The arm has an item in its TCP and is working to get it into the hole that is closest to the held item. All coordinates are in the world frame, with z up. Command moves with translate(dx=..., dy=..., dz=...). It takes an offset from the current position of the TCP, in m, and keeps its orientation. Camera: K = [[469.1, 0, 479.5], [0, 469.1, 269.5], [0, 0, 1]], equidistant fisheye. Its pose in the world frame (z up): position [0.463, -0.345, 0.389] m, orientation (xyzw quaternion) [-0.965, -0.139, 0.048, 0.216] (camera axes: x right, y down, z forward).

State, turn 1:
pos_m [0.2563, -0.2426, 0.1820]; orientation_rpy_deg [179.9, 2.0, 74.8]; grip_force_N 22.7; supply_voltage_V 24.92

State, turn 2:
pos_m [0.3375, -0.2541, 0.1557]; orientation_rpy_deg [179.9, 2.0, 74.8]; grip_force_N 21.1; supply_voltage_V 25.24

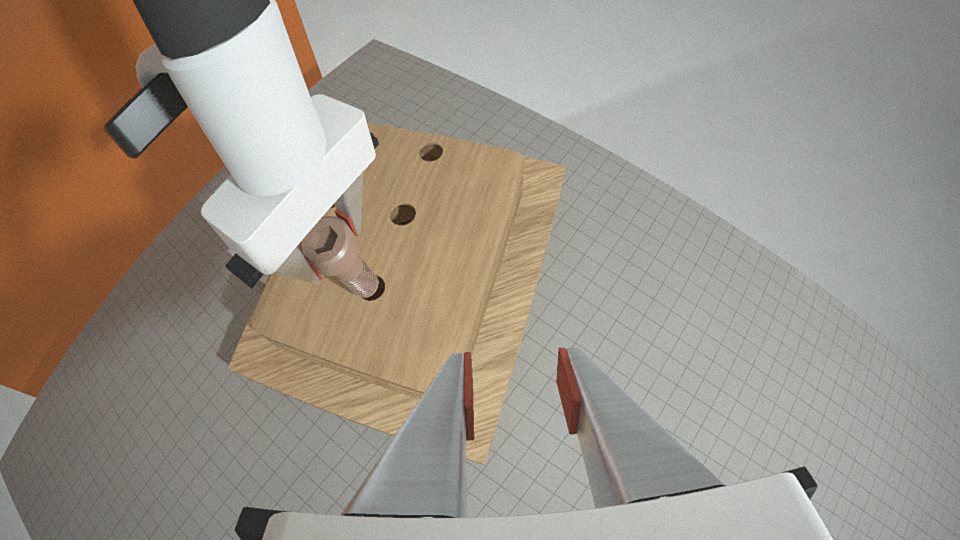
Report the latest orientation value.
[179.9, 2.0, 74.8]

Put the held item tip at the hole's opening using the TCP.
translate(dx=-0.0001, dy=0.0035, dz=-0.0125)
